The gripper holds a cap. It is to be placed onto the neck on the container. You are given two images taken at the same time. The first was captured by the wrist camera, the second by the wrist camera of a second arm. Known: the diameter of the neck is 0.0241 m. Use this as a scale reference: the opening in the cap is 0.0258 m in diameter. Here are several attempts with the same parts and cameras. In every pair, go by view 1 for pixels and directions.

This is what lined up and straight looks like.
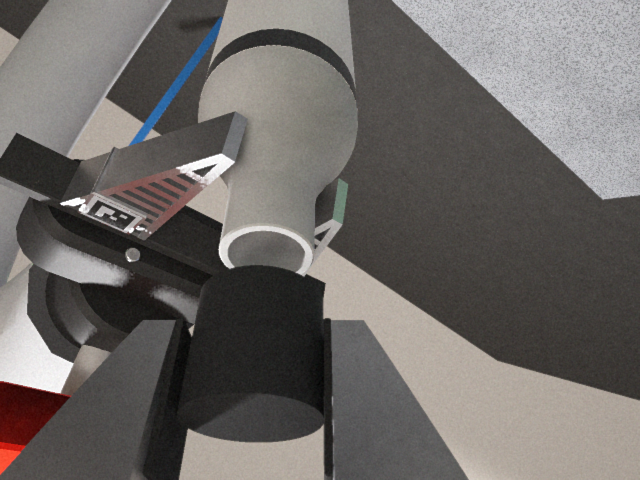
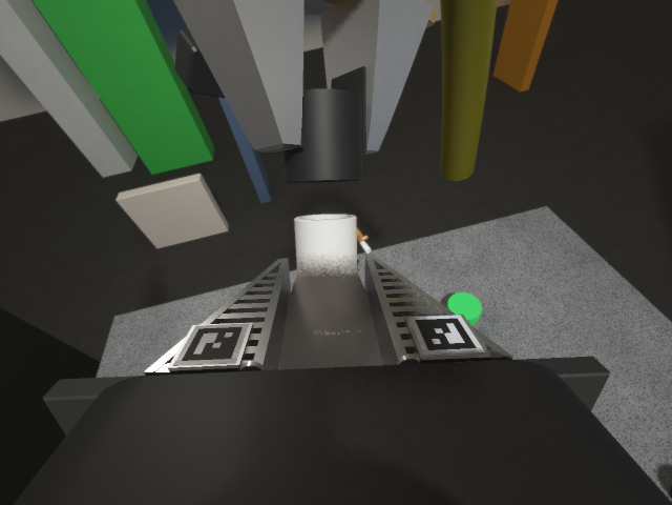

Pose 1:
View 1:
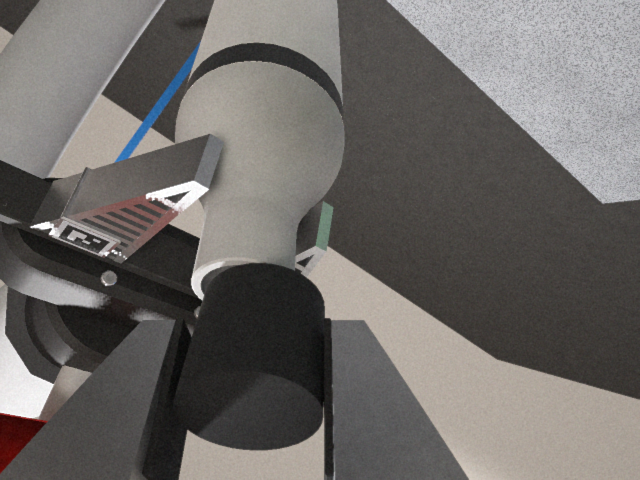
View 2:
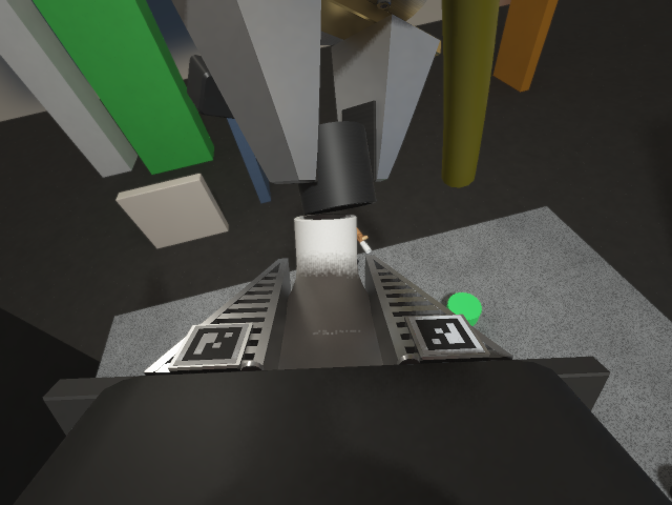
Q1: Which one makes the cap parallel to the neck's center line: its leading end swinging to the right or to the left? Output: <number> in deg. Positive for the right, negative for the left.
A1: -3
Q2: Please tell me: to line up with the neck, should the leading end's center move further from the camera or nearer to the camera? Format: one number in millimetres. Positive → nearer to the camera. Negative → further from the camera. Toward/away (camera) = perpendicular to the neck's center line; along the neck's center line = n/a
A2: 2
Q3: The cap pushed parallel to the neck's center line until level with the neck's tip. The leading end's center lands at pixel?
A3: (265, 296)

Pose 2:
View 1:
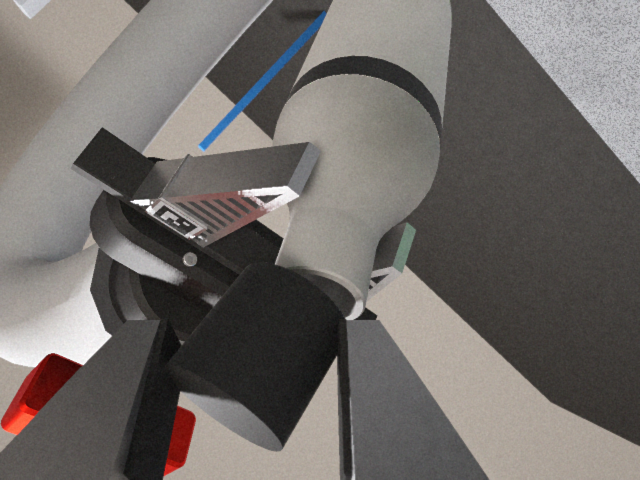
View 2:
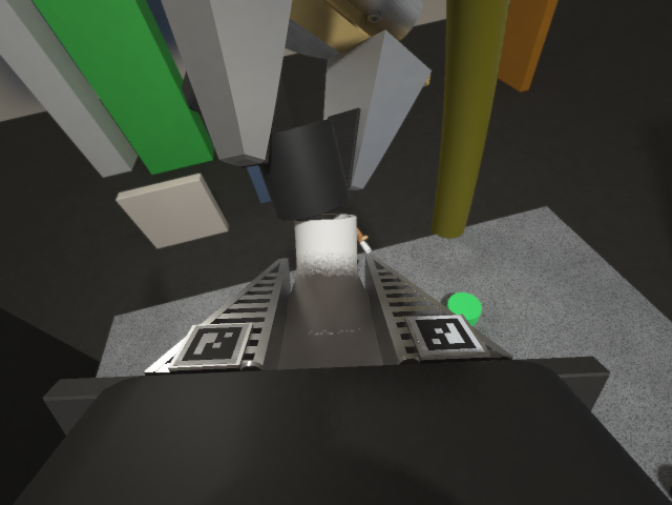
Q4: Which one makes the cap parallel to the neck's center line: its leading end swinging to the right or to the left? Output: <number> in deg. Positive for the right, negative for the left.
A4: -17
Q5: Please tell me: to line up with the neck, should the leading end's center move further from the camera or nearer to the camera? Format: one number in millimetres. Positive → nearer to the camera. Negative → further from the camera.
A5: -2
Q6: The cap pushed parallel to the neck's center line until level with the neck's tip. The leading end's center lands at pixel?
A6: (298, 290)

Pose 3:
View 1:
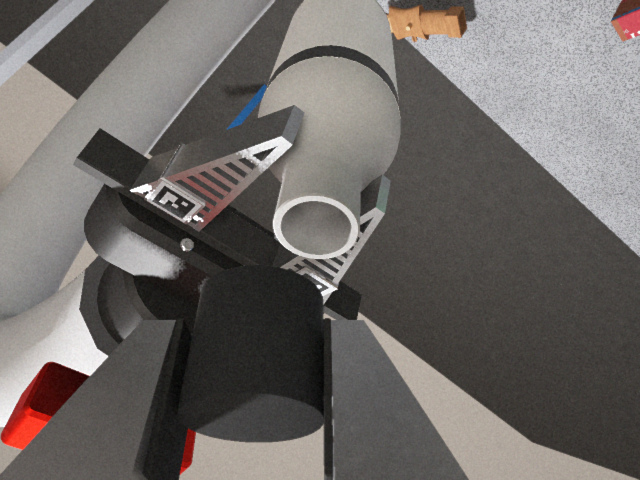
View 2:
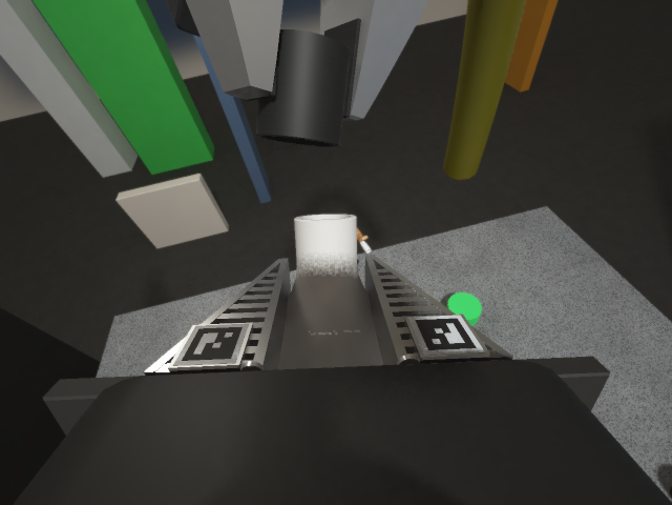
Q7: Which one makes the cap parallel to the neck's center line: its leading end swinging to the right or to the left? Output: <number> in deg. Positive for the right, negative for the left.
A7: 6
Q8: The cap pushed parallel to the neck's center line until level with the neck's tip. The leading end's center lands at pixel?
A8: (278, 226)

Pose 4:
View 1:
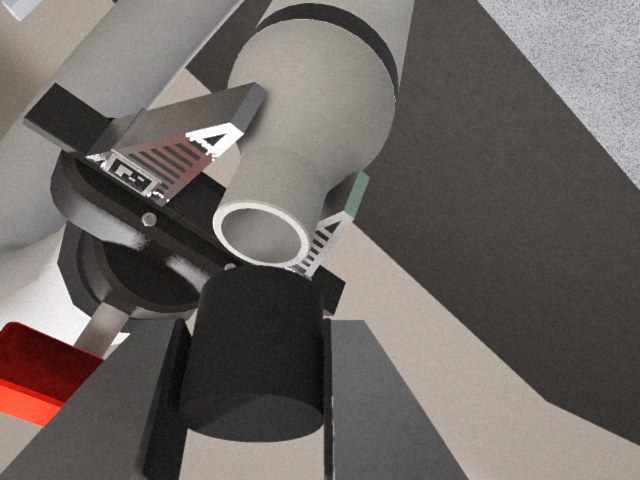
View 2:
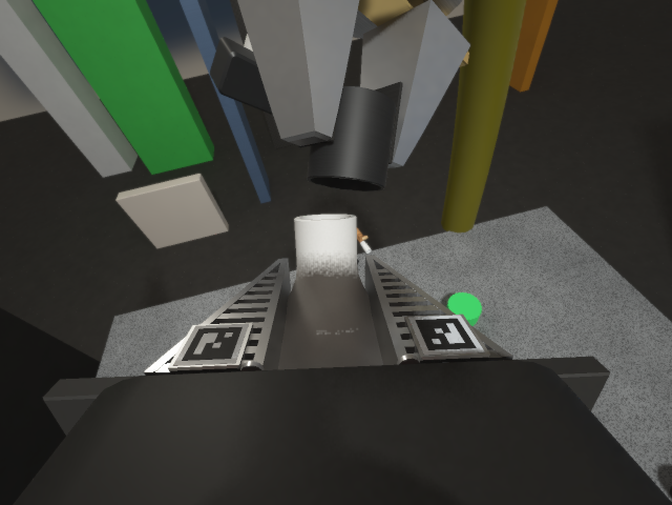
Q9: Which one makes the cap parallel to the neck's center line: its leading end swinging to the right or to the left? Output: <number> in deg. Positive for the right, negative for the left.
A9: 11
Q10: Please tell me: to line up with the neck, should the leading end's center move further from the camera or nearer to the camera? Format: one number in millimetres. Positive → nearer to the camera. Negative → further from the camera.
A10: 7
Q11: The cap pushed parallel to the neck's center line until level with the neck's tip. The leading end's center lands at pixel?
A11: (275, 261)
